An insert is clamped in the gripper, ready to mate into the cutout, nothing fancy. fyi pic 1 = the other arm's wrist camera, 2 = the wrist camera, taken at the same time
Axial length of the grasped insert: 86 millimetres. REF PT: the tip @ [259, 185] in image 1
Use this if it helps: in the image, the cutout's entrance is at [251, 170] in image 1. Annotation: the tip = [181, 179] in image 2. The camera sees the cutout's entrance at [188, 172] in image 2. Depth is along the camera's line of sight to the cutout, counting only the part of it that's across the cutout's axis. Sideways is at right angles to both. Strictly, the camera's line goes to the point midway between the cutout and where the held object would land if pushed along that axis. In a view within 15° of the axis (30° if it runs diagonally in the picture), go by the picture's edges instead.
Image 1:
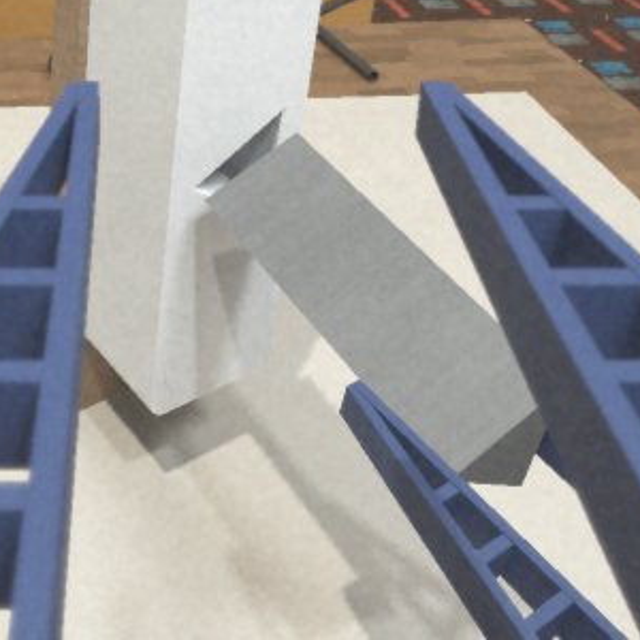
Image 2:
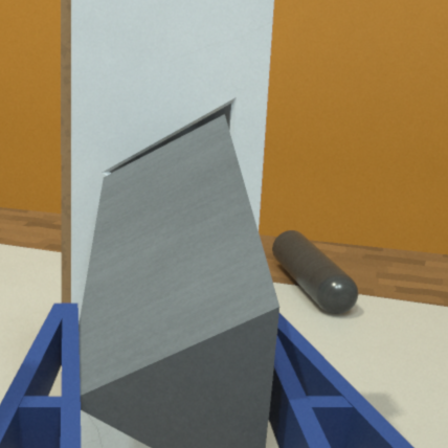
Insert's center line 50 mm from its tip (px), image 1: [388, 321]
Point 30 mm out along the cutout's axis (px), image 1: [332, 231]
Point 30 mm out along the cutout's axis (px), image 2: [209, 209]
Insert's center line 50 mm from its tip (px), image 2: [189, 280]
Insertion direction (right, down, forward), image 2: [0.00, -0.30, 0.95]
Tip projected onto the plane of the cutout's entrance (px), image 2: [177, 172]
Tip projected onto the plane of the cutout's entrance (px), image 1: [244, 173]

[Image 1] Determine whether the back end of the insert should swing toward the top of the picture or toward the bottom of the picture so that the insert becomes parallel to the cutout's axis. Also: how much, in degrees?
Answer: Up, 7°

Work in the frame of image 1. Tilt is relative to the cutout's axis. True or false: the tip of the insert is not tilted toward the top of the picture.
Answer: False

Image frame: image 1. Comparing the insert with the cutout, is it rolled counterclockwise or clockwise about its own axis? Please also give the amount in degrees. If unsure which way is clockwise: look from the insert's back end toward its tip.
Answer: 0°

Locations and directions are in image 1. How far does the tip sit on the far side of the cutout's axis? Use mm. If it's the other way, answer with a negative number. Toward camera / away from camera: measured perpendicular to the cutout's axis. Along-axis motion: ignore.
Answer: -2

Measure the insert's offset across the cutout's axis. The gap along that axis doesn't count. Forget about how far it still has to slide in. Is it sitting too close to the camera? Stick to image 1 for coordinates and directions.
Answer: Yes

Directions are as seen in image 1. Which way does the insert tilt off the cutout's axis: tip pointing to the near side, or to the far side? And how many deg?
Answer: 0°

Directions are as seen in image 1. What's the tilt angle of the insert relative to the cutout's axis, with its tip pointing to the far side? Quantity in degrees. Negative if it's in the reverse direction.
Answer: 0
